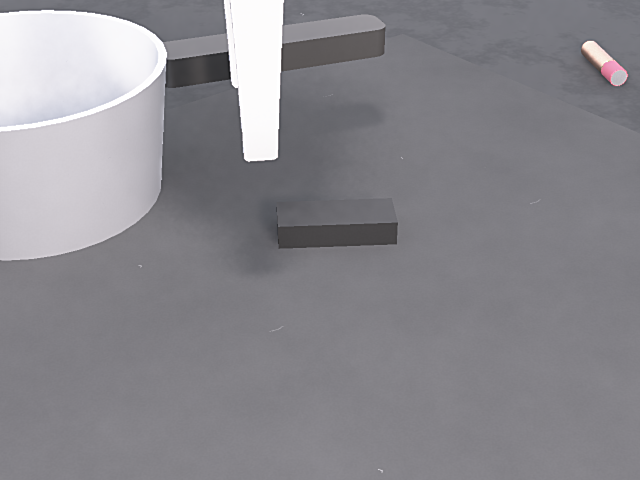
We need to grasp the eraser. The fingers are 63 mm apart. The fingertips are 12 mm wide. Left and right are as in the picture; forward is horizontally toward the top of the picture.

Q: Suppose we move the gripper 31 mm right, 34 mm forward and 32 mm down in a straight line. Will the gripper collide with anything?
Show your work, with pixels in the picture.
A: Path of the gripper's tip: [252, 119] to [329, 148]
Height above the table: 60 mm to 29 mm
Nothing is in the way.
Answer: No.
